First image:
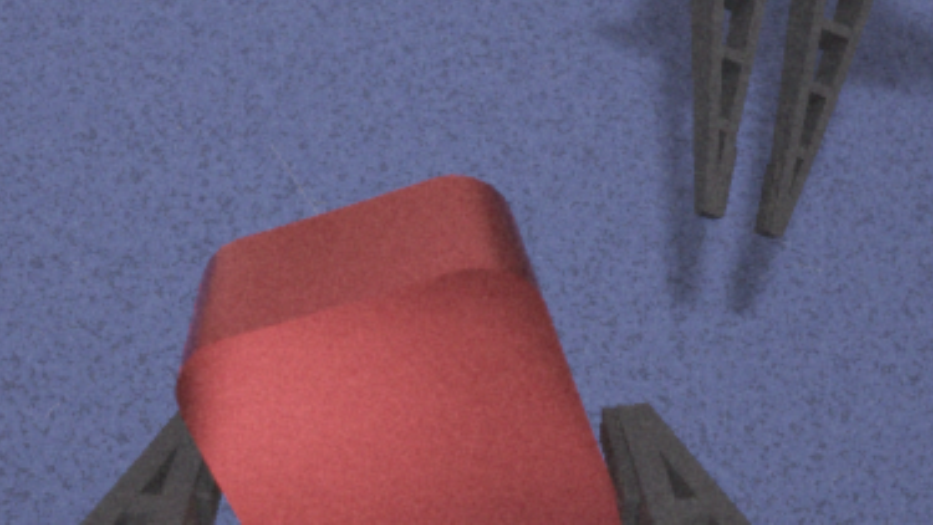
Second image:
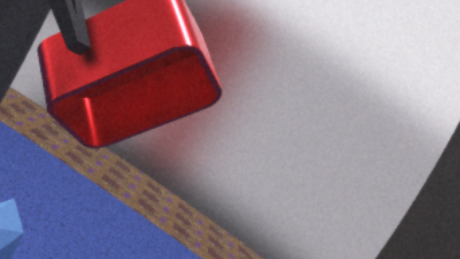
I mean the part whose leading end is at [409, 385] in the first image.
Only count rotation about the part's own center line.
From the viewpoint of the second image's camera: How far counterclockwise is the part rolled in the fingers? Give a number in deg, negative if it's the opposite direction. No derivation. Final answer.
-19
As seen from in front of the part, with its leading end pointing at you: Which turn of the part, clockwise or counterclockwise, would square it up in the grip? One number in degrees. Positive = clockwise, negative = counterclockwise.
-19
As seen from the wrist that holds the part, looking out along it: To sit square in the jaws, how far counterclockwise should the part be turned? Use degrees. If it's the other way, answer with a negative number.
-19
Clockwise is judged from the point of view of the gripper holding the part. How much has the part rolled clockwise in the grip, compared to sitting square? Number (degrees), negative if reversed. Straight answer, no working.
-19
